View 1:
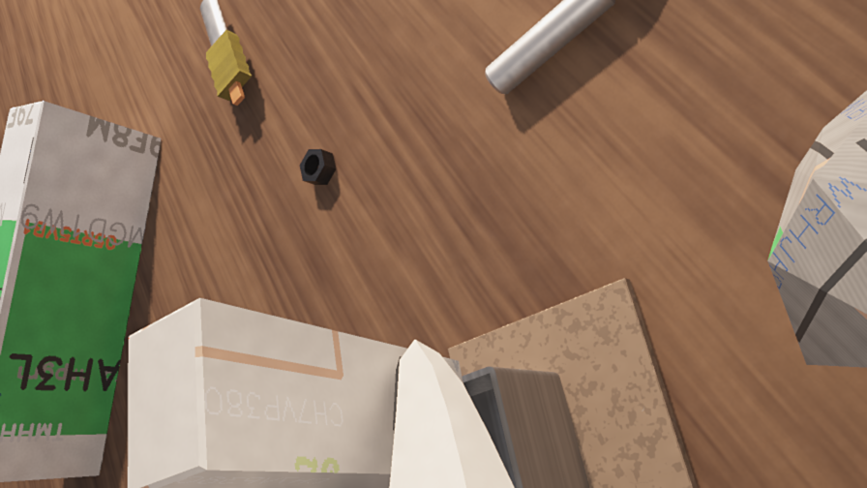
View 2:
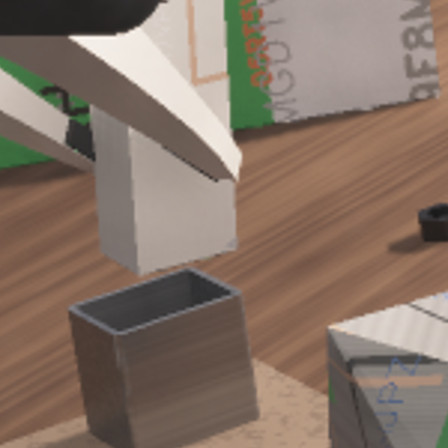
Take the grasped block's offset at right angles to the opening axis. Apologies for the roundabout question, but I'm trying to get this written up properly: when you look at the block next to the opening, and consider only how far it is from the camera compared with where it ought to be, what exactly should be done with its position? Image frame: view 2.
Move it closer to the camera

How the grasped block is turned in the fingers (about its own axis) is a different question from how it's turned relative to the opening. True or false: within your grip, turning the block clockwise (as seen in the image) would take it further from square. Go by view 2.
True

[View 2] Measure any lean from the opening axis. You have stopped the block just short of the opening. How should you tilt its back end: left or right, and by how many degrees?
Left, 5°

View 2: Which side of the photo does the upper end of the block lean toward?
The right.

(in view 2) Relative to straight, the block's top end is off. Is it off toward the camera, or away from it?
toward

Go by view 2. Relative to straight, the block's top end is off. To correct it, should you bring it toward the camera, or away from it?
away

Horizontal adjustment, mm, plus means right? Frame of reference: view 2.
-4 mm
